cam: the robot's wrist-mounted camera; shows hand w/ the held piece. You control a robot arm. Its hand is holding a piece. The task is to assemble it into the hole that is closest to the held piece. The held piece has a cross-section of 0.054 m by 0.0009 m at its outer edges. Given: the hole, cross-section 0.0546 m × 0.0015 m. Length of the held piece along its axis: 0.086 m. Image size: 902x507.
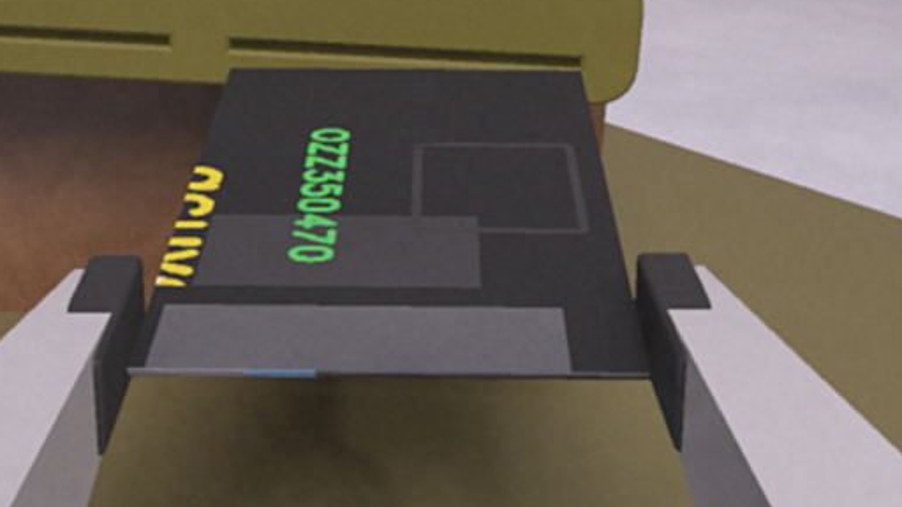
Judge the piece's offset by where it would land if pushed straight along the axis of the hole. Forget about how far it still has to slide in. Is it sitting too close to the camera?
No
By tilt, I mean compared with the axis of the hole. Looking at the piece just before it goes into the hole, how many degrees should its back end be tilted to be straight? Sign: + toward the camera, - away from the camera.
+6°
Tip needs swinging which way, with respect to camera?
Away from the camera.
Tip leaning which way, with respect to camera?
Toward the camera.
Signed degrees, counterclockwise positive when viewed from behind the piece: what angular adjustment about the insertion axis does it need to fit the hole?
-3
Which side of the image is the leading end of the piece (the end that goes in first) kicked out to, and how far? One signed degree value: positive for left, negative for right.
-2°
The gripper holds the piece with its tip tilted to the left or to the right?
The tip is tilted to the right.
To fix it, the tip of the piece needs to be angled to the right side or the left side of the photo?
It needs to be angled to the left side.
